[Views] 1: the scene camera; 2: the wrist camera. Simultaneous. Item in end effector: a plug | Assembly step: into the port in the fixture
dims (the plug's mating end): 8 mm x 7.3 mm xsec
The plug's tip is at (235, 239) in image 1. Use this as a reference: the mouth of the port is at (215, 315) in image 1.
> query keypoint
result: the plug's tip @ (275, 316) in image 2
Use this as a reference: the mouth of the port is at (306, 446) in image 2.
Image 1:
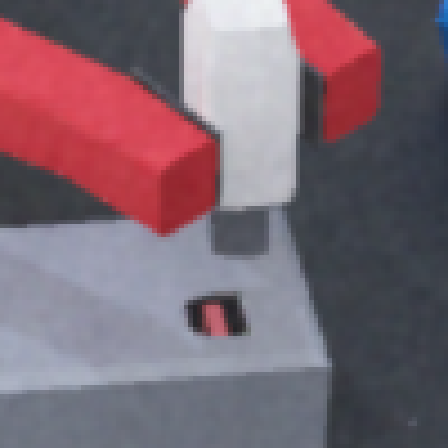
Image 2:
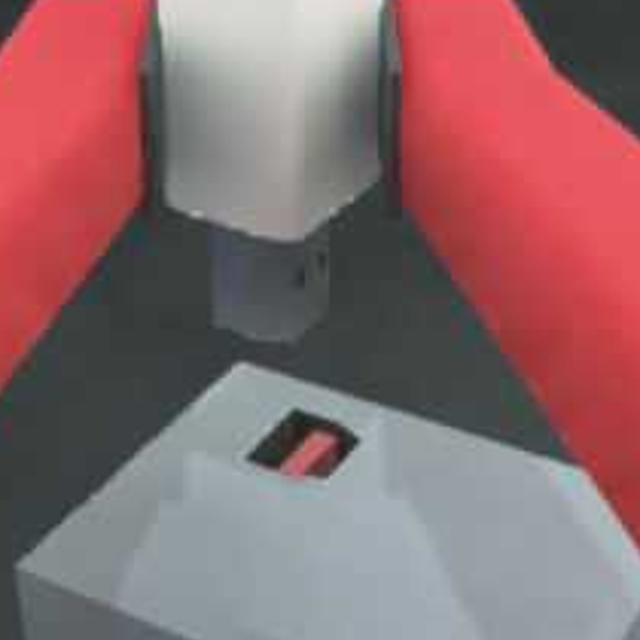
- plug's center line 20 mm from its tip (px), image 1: (238, 126)
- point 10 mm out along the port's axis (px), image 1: (218, 259)
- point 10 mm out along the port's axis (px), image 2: (301, 350)
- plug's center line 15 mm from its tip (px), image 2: (273, 159)
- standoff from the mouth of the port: 13.0 mm
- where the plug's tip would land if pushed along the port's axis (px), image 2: (282, 441)
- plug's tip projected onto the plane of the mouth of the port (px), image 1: (231, 312)
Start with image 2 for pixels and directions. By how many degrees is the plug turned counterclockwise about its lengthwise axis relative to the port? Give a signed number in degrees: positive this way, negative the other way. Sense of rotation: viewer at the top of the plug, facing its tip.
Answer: 0
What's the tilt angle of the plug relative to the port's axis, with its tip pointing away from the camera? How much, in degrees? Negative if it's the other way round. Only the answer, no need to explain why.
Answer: -1
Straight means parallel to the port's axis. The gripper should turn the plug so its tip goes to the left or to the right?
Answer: So the tip goes to the right.
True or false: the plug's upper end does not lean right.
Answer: false
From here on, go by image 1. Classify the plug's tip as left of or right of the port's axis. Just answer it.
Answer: right
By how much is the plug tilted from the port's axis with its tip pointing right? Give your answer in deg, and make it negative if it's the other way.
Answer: 1
